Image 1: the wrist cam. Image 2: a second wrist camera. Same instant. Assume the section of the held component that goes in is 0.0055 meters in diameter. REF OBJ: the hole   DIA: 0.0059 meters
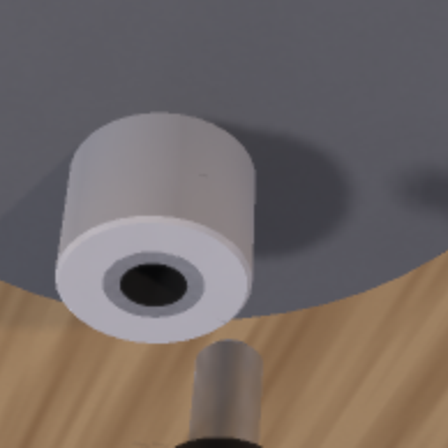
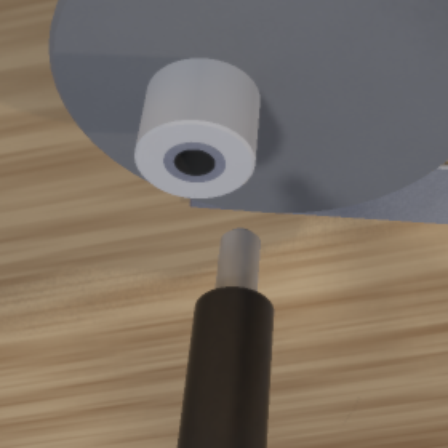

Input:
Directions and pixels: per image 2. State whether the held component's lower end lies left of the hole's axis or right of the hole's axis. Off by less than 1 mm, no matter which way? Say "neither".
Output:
Right
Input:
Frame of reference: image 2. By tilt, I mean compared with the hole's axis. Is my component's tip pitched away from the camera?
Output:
Yes.
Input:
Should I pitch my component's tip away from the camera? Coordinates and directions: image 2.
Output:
No.
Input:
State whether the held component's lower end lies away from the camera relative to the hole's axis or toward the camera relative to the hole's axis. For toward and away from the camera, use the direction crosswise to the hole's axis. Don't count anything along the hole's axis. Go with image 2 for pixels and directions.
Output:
Away
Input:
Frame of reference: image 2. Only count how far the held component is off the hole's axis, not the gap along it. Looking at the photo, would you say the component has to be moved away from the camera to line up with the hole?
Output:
No
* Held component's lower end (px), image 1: (230, 354)
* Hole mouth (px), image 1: (153, 284)
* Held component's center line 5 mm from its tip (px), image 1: (226, 408)
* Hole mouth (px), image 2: (194, 162)
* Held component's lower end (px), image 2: (241, 237)
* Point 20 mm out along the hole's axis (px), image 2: (177, 291)
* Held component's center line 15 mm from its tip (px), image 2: (231, 339)
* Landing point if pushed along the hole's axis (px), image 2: (246, 178)
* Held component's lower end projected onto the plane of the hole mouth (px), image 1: (234, 257)
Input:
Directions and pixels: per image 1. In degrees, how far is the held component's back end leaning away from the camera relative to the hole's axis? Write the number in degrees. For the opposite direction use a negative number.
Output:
-1.0
